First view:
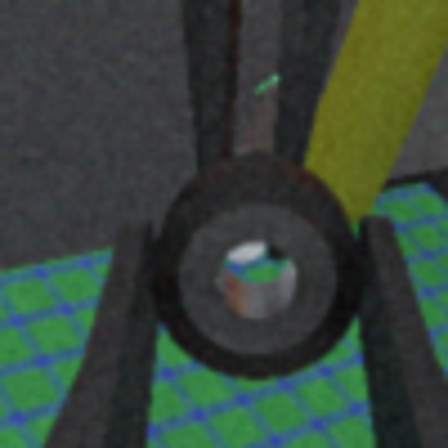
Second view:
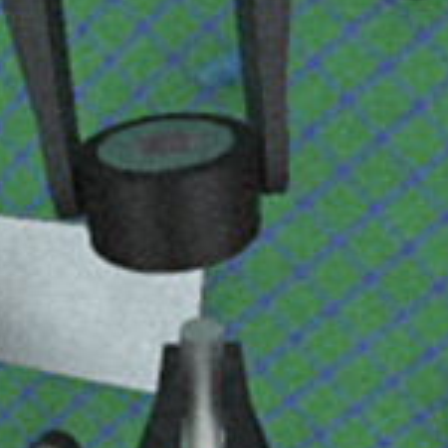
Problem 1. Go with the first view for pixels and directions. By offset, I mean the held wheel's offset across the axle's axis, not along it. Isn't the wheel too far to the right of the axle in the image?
Yes
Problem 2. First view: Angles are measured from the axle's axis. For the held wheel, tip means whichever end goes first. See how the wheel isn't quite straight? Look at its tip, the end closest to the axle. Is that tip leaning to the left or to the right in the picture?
Left
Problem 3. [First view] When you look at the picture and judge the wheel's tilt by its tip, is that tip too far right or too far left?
The tip is too far left.
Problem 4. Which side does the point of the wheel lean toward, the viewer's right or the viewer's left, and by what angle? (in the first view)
The viewer's left, 3°
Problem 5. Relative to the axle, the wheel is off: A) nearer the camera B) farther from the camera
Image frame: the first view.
A
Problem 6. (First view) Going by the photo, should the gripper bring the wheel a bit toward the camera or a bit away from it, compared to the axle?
A bit away from the camera, 8 mm.
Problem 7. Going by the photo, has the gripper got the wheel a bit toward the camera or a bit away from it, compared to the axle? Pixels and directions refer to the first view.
A bit toward the camera, 8 mm.
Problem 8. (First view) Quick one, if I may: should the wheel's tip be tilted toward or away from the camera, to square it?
Toward
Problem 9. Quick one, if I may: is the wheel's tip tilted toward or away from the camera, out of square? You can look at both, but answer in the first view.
Away
